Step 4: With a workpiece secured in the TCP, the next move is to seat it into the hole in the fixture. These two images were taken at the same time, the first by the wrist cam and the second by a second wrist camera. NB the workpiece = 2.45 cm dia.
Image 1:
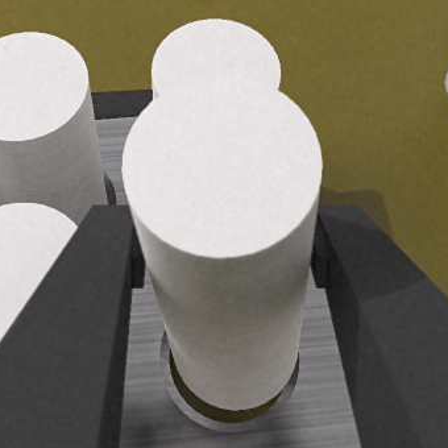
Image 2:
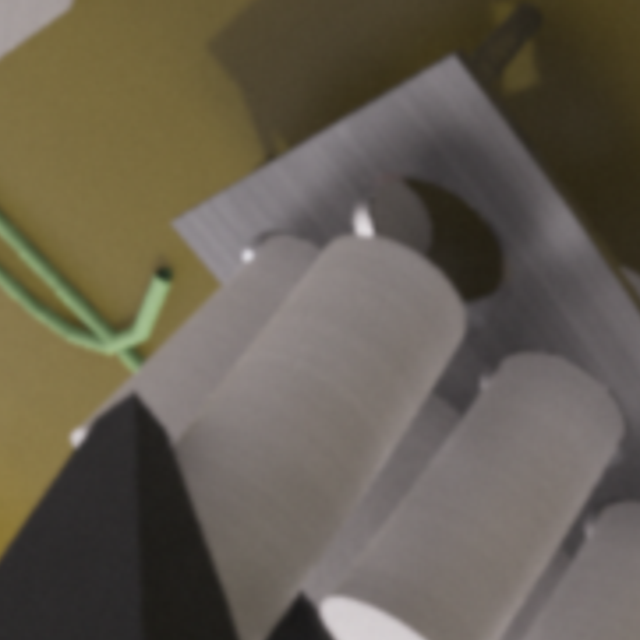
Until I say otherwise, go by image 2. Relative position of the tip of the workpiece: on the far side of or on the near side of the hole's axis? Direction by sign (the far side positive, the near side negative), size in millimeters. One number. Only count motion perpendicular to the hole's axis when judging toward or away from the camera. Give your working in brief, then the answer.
Image 2: tip at (391, 296), hole at (431, 247)
Image 1: tip at (234, 341), hole at (229, 355)
Let g be the gap along the axis, d the offset away from image 2's camera, and s the offset to the right in image 2
s ≈ 0.2 mm
In image 2 it looks 9.4 mm out along the axis: 0.79 g + 0.62 d = 9.4
In image 1 it looks 0.7 mm across the axis (right is positive): -0.57 d - 0.82 s = 0.7
Solving: g = 13.1 mm, d = -1.5 mm
=> -1.5

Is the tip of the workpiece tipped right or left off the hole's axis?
left

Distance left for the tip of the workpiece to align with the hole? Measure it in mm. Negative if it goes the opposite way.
0.2
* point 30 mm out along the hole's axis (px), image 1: (236, 301)
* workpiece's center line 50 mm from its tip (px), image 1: (227, 241)
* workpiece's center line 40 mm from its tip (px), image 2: (245, 503)
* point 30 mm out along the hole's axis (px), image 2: (323, 375)
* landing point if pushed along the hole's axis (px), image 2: (435, 243)
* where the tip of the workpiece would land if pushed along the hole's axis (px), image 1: (231, 362)

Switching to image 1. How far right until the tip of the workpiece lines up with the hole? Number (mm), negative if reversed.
-0.7

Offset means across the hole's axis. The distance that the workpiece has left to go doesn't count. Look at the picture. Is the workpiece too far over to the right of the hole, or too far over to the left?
right
